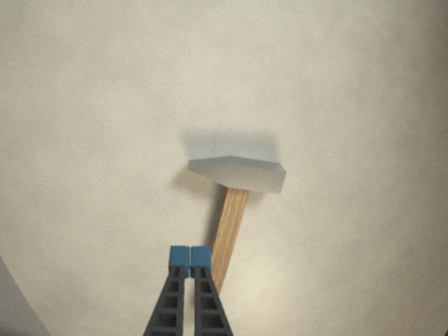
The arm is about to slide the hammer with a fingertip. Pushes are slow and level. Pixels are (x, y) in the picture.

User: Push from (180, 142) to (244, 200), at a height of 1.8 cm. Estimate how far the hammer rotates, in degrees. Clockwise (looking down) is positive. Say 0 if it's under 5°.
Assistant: -24
